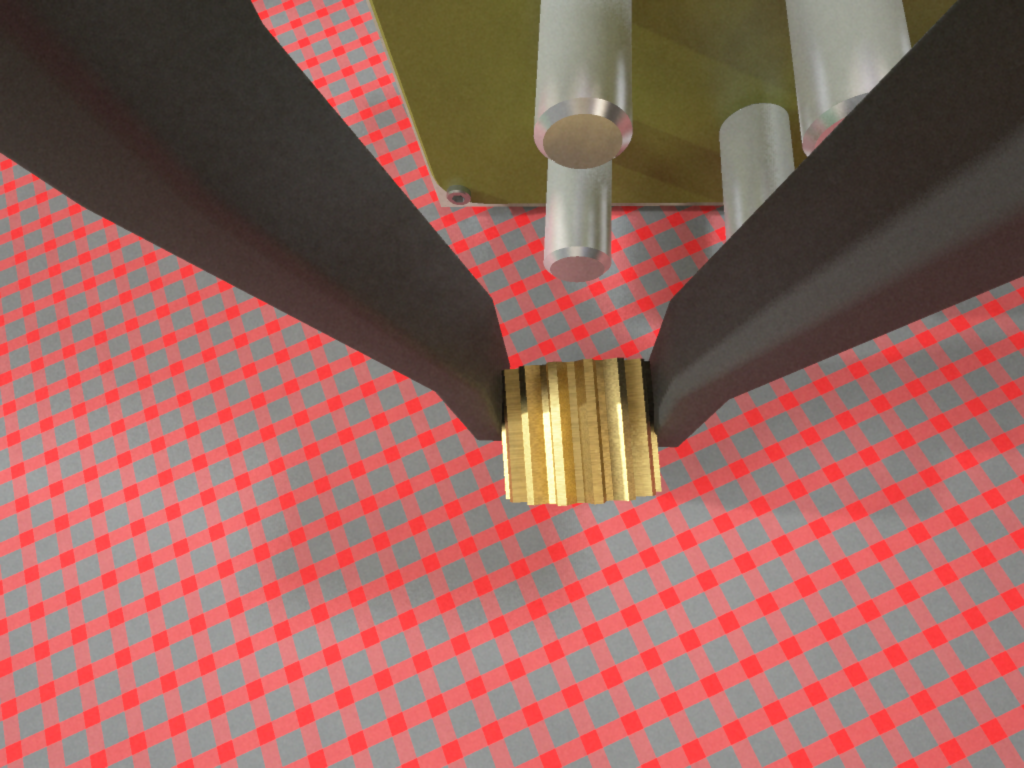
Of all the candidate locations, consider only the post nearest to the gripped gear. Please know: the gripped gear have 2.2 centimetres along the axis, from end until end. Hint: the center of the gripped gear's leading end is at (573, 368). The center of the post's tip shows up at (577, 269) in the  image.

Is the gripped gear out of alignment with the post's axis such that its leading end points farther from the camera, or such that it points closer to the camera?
Closer
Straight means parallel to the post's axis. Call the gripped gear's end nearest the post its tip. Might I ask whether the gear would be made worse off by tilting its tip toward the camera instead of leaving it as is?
Yes
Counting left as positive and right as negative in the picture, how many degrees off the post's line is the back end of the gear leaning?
-6°
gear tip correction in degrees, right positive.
6
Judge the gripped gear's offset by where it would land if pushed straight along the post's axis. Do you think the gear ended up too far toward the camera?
No
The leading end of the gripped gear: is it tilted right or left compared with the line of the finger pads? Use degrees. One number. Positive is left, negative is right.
+6
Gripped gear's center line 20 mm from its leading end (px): (581, 481)
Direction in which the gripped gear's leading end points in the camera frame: [-0.07, -0.99, 0.09]
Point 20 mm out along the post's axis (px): (574, 374)
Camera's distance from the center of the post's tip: 10.4 cm
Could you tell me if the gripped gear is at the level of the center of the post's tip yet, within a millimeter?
No
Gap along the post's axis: 0.018 m
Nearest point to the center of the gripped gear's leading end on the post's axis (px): (574, 362)
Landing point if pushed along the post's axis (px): (575, 277)
